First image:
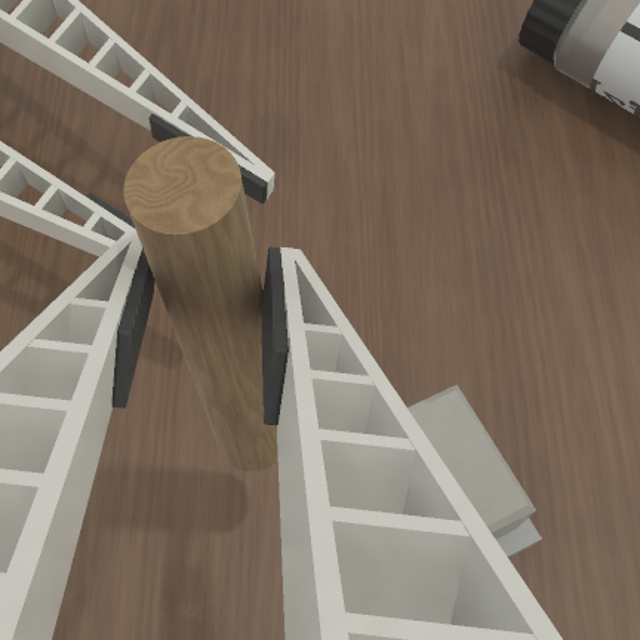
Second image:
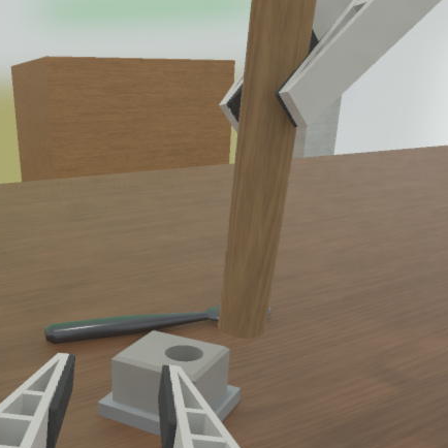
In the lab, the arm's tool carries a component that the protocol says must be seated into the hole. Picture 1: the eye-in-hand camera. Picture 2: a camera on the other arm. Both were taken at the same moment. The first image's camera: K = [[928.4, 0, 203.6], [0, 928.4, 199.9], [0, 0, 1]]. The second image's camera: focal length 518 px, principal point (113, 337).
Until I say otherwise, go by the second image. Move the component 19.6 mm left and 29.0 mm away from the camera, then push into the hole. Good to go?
No. Swing the component's top 2.2° left and 5.5° away from the camera, pivoting on its leading end. Then make that move, and slide it straight in.
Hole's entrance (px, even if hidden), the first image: (408, 489)
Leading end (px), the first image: (253, 435)
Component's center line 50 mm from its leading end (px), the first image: (223, 329)
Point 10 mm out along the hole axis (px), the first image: (414, 477)
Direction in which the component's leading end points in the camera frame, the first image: [0.14, 0.55, 0.82]
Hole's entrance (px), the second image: (184, 353)
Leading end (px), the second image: (241, 326)
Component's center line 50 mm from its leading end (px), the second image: (262, 166)
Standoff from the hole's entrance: 24.0 mm
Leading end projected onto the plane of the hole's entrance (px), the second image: (236, 392)
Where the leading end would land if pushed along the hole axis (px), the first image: (253, 468)
